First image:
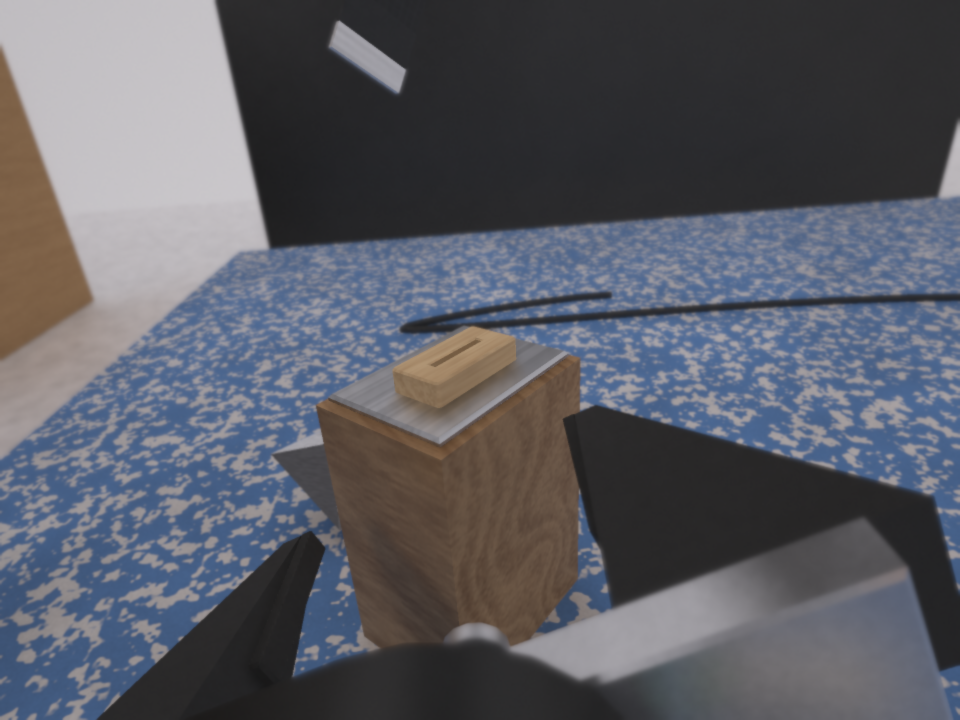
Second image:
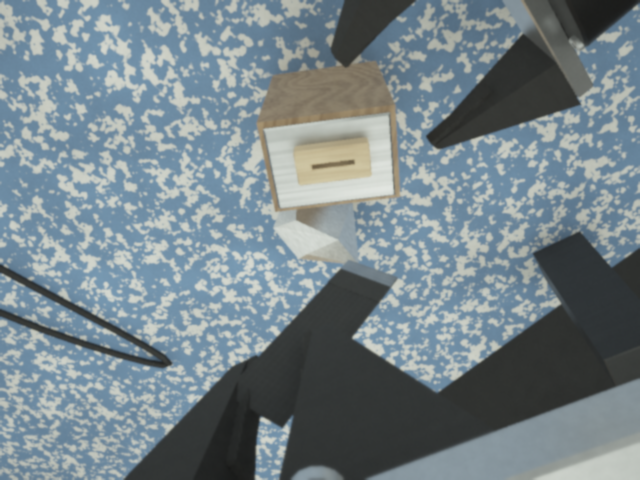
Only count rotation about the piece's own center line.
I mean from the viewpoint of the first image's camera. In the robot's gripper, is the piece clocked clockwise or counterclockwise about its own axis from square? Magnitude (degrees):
Counterclockwise, 32 degrees
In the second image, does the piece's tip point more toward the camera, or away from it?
Away
